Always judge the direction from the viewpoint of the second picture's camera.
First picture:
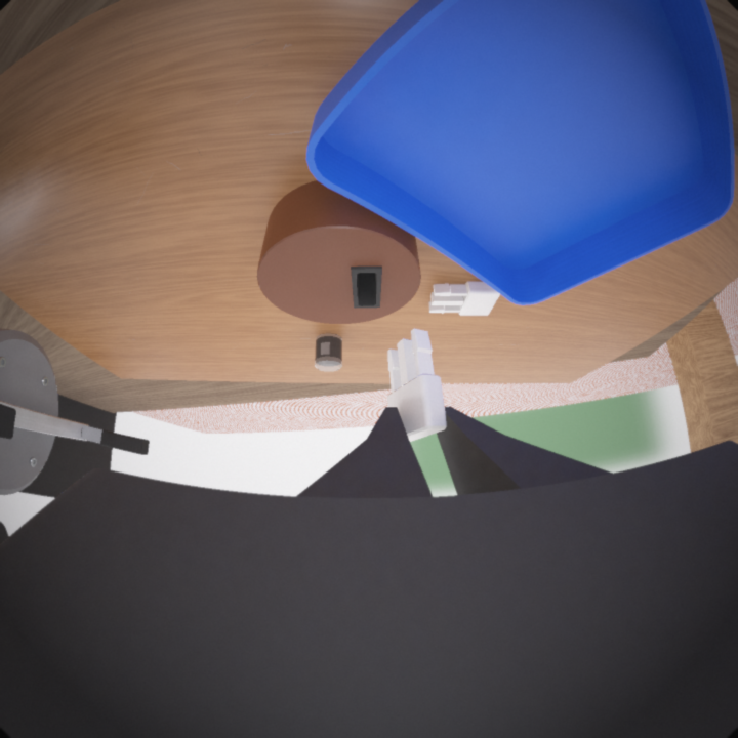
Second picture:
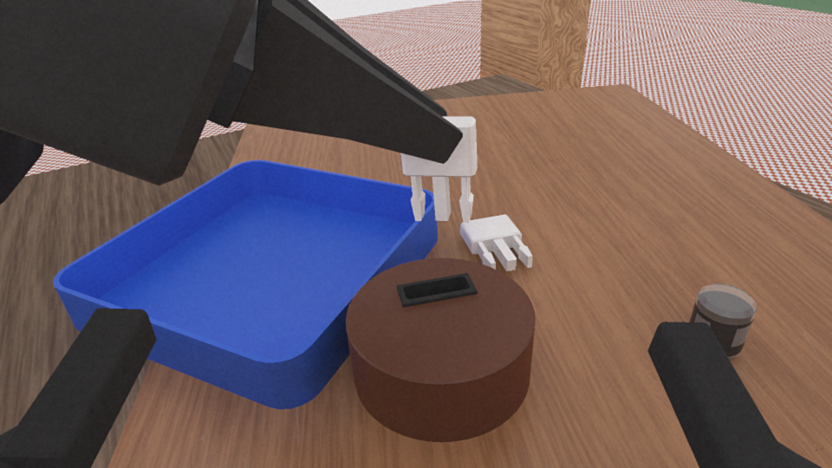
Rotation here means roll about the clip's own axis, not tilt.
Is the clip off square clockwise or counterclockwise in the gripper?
Clockwise
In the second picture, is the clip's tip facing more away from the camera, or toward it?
Away
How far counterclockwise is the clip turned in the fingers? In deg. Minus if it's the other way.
-26
